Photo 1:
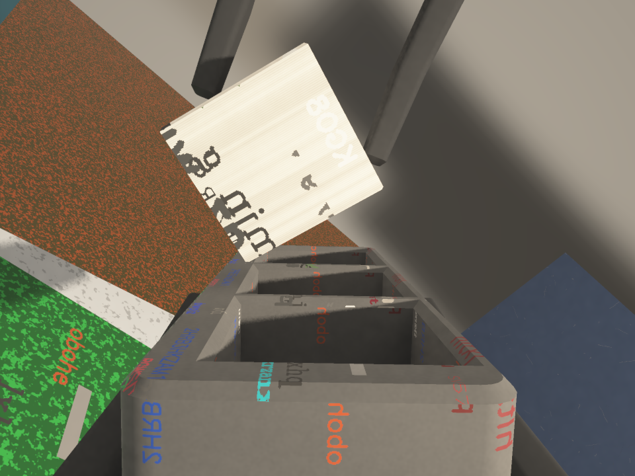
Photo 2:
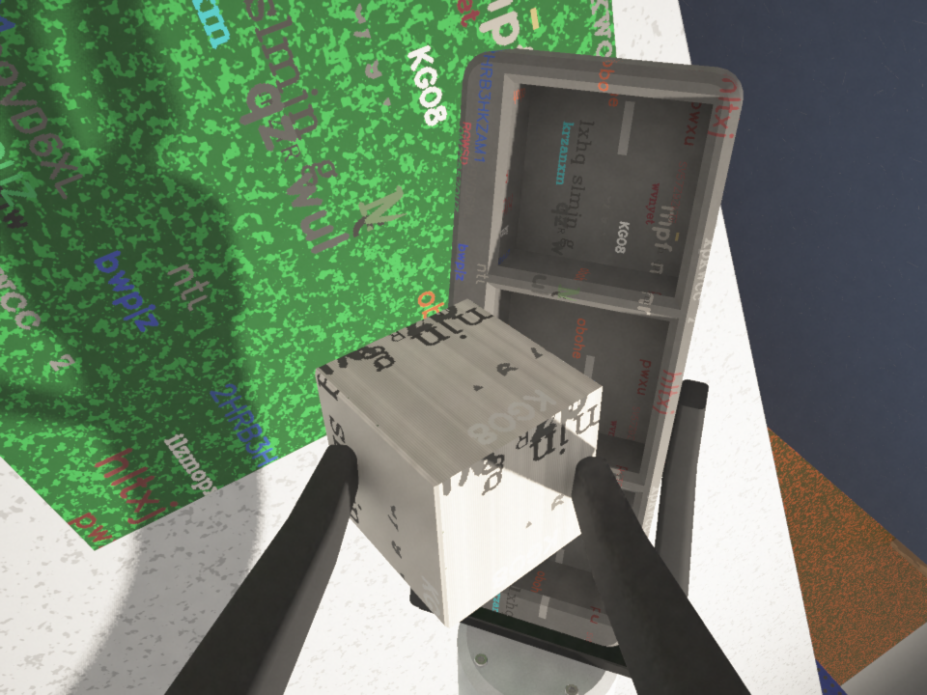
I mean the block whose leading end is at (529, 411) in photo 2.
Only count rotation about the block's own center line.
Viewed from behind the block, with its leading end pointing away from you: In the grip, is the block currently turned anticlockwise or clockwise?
anticlockwise
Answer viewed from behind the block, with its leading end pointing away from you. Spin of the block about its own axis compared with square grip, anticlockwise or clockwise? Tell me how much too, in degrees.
anticlockwise, 7 deg
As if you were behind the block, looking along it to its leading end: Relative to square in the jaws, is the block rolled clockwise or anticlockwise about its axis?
anticlockwise
